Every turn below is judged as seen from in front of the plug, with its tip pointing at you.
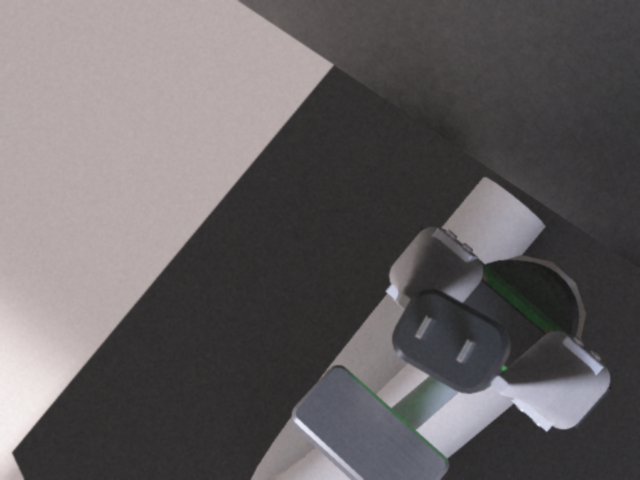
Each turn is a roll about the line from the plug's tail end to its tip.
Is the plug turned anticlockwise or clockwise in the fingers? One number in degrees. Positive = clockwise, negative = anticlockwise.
-11
